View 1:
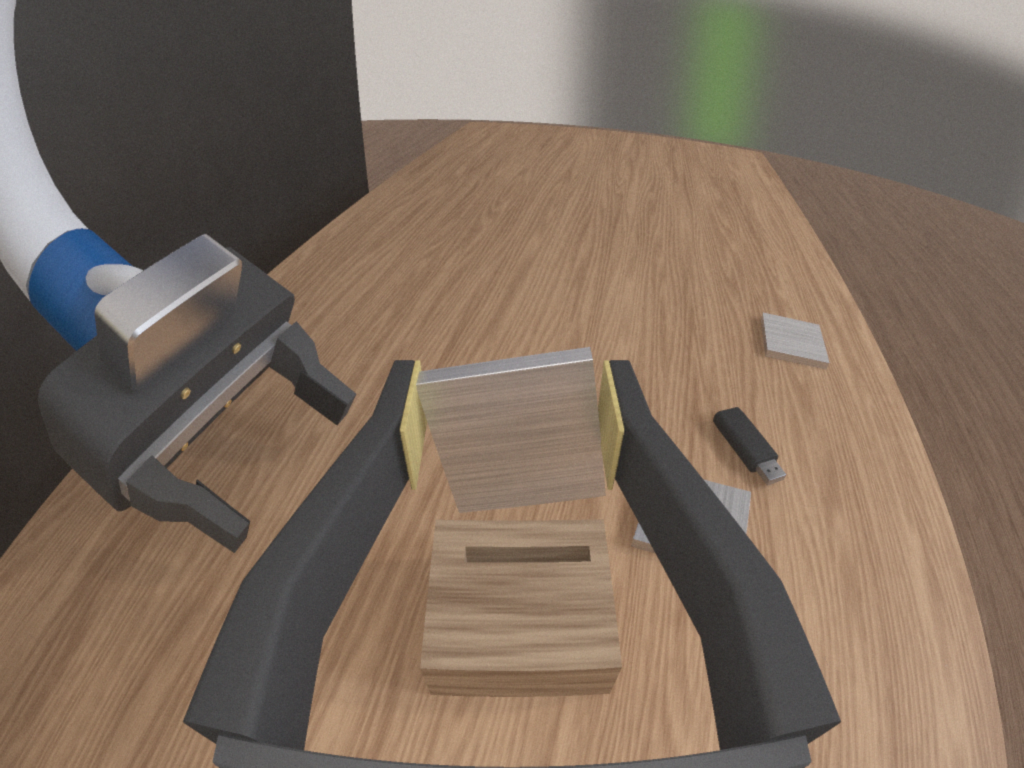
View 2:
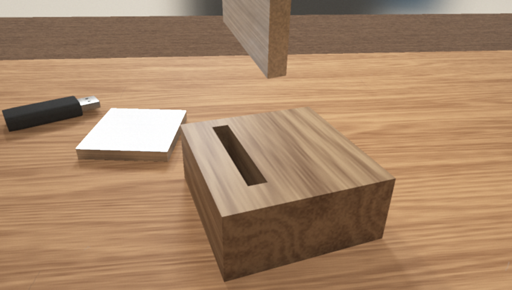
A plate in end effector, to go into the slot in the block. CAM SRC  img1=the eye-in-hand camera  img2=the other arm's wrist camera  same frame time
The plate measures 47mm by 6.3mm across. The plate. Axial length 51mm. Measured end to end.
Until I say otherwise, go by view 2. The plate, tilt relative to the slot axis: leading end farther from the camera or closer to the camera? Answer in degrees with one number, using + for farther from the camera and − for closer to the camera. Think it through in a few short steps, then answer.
Leading end at [251, 45]
10 mm back along its center line: [251, 17]
If it were straight, that would be at [251, 16]
The difference has a component of 1.1 px closer to the camera
At about 0.59 px/mm, that's 1.1 / 0.59 = 1.9 mm
Its top leans asin(1.9 / 10) = 11° that way, so its leading end points farther from the camera
So: 11
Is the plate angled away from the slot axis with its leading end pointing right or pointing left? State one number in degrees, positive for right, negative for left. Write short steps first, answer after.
Leading end at [251, 45]
10 mm back along its center line: [251, 17]
If it were straight, that would be at [251, 16]
The difference has a component of 0.3 px left
At about 2.98 px/mm, that's 0.3 / 2.98 = 0.1 mm
Its top leans asin(0.1 / 10) = 1° that way, so its leading end points right
So: 1
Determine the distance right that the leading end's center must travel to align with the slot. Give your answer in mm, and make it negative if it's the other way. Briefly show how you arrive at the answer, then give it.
Leading end at [251, 45], slot at [236, 151]
Gap along the axis ≈ 41.5 mm
Pushed straight in, it lands at [250, 148]
Its miss has a component of 13.5 px right
Scale that way ≈ 2.51 px/mm
Offset = 13.5 / 2.51 = 5.4 mm
So: -5.4
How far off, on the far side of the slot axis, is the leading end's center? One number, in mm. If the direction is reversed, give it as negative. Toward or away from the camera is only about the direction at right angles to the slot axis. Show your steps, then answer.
View 2: leading end at [251, 45], slot at [236, 151]
View 1: leading end at [531, 498], slot at [527, 554]
Let g be the gap along the axis, d the offset away from view 2's camera, and s the offset to the right in view 2
s ≈ 5.4 mm
In view 2 it looks 36.9 mm out along the axis: 0.87 g + 0.5 d - 0.01 s = 36.9
In view 1 it looks 0.6 mm across the axis (right is positive): 0.96 d - 0.27 s = 0.6
Solving: g = 41.2 mm, d = 2.1 mm
So: 2.1
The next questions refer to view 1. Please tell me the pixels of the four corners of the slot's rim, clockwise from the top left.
[465, 546], [589, 545], [590, 561], [464, 562]
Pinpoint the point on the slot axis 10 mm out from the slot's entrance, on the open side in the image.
[528, 539]
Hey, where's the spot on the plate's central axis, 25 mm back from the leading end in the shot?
[518, 440]
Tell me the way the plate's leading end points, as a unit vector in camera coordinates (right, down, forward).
[0.17, 0.81, 0.56]
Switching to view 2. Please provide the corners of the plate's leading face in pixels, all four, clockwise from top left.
[223, 21], [238, 19], [286, 76], [267, 79]
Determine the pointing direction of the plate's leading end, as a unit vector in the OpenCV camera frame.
[-0.01, 0.77, 0.64]
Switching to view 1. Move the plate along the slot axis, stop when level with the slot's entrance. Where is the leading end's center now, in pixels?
[528, 567]
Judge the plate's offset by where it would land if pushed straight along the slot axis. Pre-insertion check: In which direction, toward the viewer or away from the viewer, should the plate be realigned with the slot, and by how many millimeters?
Away from the viewer, 5.8 mm
